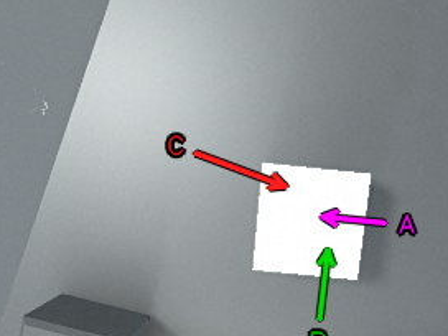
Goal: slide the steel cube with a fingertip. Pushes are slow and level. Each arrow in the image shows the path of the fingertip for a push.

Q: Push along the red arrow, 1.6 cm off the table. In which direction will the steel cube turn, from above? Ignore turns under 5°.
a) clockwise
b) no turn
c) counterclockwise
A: a
